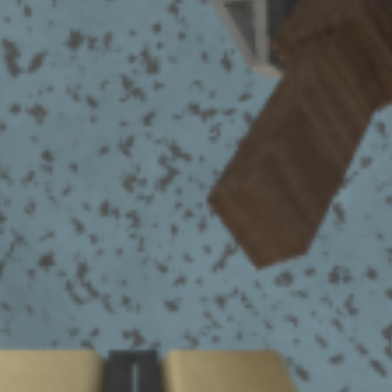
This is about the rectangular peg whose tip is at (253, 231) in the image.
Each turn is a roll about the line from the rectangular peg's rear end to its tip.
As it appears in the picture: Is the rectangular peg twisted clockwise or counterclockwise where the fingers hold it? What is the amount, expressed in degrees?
Counterclockwise, 16.0°
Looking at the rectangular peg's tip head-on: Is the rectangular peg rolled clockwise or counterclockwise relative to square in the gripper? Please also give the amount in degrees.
Counterclockwise, 16.0°
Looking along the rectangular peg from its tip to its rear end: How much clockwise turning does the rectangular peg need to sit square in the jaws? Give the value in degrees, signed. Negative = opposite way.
16.0
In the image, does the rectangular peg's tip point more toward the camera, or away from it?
Toward
